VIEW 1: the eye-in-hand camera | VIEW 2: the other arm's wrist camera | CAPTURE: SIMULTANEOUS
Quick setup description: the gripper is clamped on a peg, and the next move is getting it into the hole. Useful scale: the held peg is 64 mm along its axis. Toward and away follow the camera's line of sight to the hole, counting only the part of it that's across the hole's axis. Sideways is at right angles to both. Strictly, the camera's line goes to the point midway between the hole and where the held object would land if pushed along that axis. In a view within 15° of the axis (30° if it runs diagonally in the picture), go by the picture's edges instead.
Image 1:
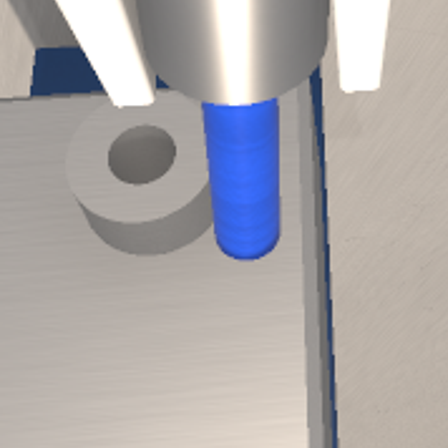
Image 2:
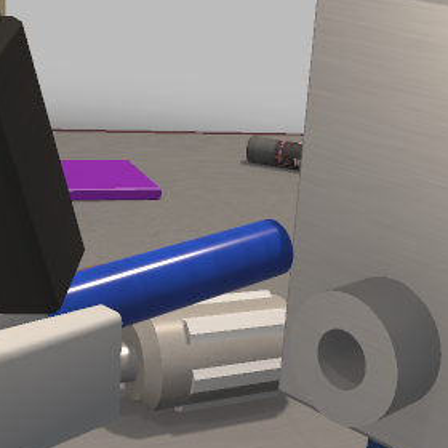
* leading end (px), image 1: (247, 232)
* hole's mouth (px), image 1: (141, 154)
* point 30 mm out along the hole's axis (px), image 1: (94, 33)
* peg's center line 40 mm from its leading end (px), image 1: (236, 39)
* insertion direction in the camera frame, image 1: [-0.02, 0.56, 0.83]
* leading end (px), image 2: (274, 246)
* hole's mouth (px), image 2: (341, 359)
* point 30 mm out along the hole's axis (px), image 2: (184, 421)
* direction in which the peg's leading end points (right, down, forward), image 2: [0.68, -0.28, 0.68]
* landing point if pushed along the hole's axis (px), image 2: (277, 246)
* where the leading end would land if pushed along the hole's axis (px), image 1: (248, 234)
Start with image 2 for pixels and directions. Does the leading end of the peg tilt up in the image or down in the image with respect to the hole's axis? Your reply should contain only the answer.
up
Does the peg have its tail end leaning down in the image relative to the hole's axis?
yes
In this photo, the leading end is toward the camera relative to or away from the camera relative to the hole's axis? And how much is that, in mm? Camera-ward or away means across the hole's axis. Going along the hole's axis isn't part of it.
away, 5.7 mm
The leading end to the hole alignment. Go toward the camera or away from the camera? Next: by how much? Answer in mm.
toward, 5.7 mm
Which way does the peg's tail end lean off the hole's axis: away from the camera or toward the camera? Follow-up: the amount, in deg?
away, 7°
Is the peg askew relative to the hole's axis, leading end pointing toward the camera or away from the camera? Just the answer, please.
toward
